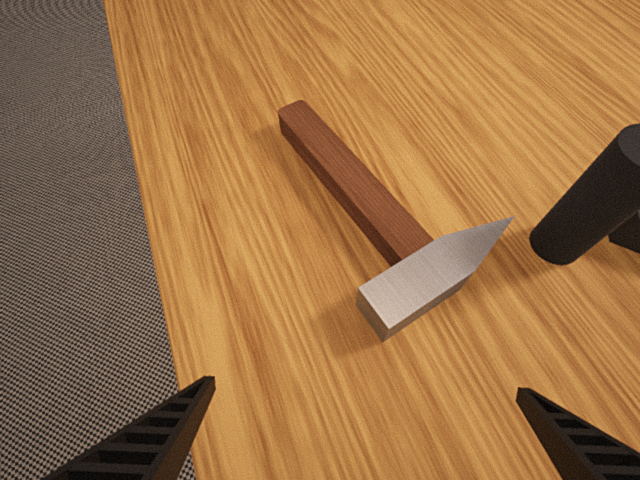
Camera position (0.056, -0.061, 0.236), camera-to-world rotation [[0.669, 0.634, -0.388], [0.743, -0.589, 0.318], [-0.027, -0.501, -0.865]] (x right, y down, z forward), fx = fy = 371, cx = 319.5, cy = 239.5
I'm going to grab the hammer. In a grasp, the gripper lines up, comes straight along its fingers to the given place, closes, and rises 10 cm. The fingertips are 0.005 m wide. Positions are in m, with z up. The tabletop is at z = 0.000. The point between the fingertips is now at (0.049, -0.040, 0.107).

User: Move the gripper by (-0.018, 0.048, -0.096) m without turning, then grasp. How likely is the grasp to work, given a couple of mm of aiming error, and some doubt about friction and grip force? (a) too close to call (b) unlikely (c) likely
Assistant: b
